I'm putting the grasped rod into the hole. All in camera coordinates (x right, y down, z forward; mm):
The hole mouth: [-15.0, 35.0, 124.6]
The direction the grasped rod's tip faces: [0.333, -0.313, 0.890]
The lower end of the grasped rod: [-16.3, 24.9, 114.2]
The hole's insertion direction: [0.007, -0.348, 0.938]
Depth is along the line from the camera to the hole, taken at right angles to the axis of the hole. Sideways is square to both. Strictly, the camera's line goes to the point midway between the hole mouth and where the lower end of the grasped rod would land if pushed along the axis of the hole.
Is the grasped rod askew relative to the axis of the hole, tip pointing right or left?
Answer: right

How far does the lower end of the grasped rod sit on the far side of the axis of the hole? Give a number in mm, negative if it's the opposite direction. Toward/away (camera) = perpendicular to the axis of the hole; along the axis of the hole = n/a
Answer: -12.4

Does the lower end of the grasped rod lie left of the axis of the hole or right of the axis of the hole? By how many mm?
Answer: 4.3 mm left
